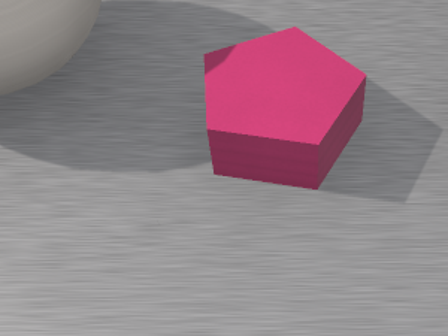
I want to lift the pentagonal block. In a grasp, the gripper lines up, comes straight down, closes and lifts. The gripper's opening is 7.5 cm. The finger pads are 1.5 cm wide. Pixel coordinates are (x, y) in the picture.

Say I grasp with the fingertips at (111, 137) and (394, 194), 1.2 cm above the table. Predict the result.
It's held firmly, and lifts cleanly.
